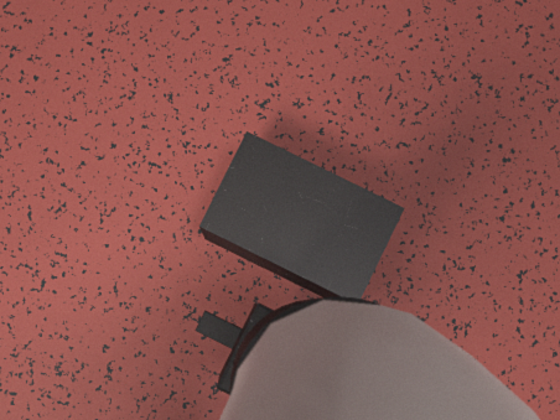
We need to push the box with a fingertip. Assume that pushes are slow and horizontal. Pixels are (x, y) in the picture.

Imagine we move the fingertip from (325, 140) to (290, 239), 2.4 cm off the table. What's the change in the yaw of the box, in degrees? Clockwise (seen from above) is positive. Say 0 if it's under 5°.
0
